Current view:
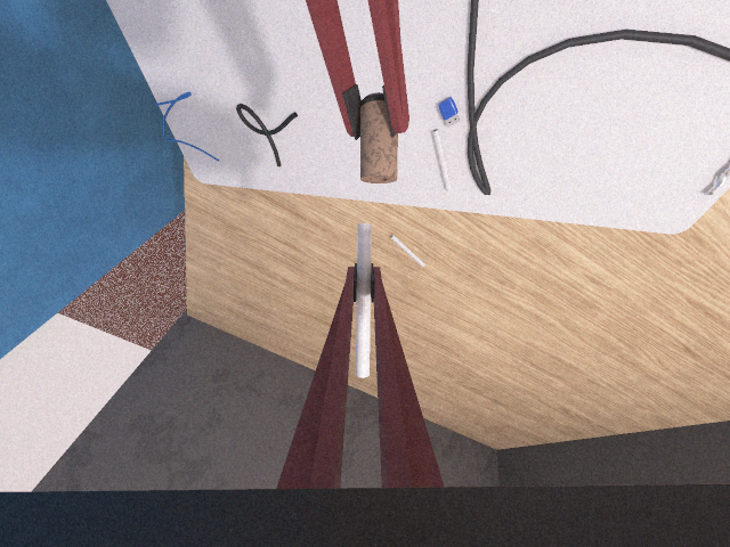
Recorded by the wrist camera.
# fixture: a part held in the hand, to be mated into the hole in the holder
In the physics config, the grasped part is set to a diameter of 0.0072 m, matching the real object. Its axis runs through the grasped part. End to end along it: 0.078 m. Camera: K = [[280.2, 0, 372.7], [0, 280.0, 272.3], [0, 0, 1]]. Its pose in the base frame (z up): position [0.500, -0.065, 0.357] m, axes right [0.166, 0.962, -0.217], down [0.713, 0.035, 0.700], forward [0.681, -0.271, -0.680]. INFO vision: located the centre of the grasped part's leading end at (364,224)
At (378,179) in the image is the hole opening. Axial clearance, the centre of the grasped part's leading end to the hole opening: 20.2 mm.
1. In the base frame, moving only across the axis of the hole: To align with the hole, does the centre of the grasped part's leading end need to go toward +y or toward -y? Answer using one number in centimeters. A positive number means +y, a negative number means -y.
0.80
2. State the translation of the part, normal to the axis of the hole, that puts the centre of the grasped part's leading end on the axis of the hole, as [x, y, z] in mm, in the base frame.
[-2.4, 8.0, 3.0]
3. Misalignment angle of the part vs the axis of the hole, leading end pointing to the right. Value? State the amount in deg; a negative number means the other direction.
1
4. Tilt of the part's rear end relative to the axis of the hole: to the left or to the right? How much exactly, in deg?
1 degree left
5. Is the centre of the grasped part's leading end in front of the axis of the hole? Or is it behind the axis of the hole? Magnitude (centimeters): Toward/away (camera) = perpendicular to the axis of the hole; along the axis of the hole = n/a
Can't tell exactly from this view: probably between 0.40 cm behind and 1.50 cm behind. I'd look again from closer, or from another side.
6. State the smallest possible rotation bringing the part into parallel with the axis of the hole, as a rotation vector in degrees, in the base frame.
[0, 0, 0]
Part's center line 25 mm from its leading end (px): (364,273)
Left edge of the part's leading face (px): (357,223)
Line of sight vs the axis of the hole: 78 degrees
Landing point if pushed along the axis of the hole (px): (364,182)
